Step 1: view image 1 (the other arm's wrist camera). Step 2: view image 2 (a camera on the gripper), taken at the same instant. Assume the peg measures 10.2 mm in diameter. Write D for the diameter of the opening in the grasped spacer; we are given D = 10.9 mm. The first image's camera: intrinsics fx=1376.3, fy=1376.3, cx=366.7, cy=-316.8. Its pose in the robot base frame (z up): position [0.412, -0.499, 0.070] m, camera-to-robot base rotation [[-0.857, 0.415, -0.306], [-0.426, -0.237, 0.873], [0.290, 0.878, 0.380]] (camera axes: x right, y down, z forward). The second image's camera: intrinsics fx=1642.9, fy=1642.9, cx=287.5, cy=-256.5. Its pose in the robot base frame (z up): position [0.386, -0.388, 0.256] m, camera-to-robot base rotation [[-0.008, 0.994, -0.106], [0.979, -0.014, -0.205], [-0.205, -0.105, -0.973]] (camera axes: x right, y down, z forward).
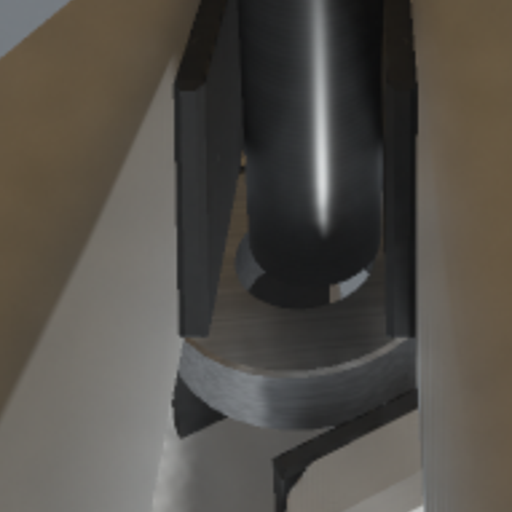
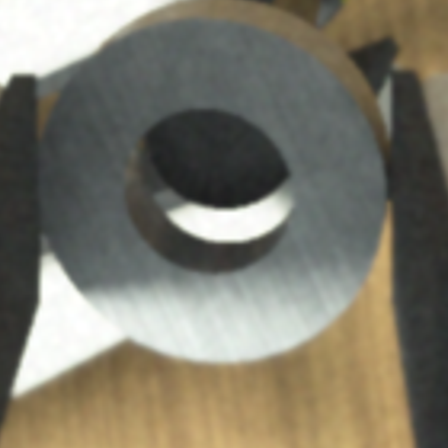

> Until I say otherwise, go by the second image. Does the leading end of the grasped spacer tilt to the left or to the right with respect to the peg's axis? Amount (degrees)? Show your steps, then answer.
Leading end at (223, 161)
10 mm back along its center line: (192, 222)
If it were straight, that would be at (205, 228)
The difference has a component of 13.7 px to the left
At about 16.6 px/mm, that's 13.7 / 16.6 = 0.8 mm
Its back end leans asin(0.8 / 10) = 5° that way, so its leading end points to the right
Final answer: 5 deg right
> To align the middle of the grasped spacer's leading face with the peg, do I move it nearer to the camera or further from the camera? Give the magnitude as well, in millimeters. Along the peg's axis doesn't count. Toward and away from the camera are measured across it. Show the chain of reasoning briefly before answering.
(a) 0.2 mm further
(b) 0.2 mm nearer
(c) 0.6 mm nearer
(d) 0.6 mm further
The second image: leading end at (223, 161), peg at (222, 140)
The first image: leading end at (305, 253), peg at (315, 234)
Let g be the gap along the axis, d the offset away from the second image's camera, and s the offset to the right in the second image
s ≈ 0.4 mm
In the second image it looks 1.3 mm out along the axis: 0.39 g + 0.92 d = 1.3
In the first image it looks 1.4 mm out along the axis: 0.7 g + 0.46 d - 0.55 s = 1.4
Solving: g = 1.9 mm, d = 0.6 mm
Final answer: c
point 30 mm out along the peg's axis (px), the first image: (320, 500)
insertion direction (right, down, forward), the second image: [0.07, -0.15, 0.99]
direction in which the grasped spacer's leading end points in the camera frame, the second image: [0.14, -0.12, 0.98]
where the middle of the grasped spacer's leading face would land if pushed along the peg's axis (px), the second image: (226, 150)
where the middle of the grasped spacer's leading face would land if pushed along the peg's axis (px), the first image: (305, 235)
